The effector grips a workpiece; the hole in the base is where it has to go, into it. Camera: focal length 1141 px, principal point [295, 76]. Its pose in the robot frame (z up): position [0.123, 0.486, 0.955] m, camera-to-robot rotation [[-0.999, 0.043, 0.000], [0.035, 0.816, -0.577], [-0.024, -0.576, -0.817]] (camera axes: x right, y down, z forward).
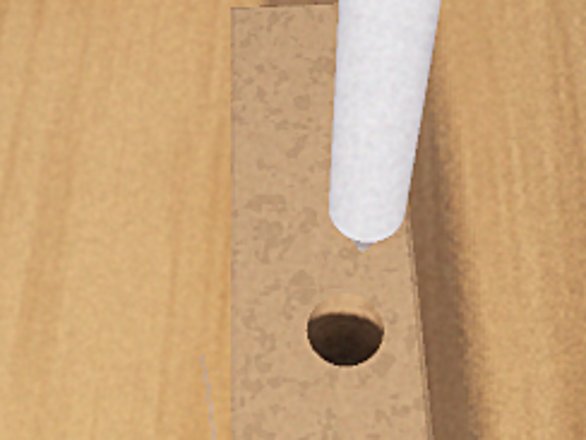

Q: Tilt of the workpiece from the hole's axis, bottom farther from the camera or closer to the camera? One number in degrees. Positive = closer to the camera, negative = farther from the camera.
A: -0.9

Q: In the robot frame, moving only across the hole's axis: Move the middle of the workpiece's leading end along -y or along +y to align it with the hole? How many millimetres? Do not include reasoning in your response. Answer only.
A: +y, 1.5 mm

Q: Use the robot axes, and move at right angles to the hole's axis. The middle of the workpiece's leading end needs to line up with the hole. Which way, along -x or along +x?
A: +x

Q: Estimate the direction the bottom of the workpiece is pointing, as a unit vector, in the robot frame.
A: [0.02, -0.02, -1.00]

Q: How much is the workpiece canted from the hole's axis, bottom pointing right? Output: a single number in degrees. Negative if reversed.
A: -1.4

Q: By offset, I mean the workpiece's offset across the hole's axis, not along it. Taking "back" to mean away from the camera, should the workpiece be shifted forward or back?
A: forward
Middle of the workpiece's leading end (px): [362, 248]
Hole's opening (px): [345, 329]
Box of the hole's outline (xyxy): [306, 293, 383, 366]
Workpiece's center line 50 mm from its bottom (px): [388, 8]
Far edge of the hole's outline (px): [346, 293]
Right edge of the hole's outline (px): [383, 331]
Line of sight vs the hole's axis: 22.7°
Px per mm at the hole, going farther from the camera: 6.6
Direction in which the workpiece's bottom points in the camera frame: [0.00, 0.56, 0.83]
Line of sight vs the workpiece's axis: 25.9°
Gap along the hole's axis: 22.4 mm
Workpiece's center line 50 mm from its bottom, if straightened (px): [375, 1]
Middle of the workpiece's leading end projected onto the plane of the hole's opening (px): [358, 319]
